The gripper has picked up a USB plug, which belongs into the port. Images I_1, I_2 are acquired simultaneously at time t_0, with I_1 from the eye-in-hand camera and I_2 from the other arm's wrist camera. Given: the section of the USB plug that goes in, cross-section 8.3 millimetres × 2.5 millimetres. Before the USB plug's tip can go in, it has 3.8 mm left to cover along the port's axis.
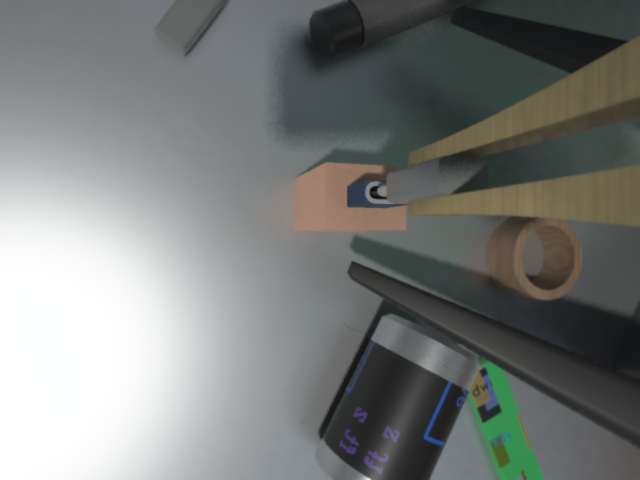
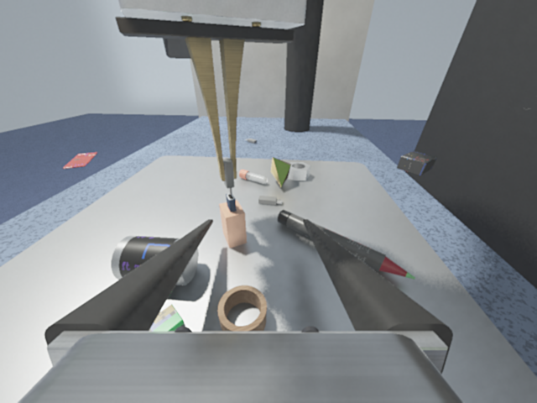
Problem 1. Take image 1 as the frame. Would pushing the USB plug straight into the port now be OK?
Yes. It's lined up and straight, so guide it straight in.
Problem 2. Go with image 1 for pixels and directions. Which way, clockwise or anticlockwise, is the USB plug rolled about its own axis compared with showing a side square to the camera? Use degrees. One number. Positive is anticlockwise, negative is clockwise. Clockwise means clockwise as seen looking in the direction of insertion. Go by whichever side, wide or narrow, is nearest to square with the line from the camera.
-13
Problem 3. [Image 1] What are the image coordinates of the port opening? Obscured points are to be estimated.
(386, 193)
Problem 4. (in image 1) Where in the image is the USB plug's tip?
(393, 191)
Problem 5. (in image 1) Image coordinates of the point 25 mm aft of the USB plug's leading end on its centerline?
(451, 178)
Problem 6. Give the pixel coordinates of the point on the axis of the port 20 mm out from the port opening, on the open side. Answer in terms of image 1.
(427, 184)
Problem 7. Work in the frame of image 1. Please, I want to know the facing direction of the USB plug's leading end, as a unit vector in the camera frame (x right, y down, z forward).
[-0.29, 0.00, 0.96]
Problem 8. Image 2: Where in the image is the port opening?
(230, 196)
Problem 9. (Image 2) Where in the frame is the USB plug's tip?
(230, 192)
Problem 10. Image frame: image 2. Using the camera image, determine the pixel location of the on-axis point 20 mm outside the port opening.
(228, 175)
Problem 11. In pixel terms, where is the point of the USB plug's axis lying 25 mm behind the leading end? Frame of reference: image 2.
(227, 165)
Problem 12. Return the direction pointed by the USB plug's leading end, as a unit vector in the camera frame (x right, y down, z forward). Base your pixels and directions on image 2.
[0.00, 0.84, 0.55]
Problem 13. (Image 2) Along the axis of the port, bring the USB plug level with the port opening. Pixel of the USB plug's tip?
(230, 196)
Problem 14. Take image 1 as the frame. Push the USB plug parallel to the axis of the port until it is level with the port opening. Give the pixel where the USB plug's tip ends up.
(386, 193)
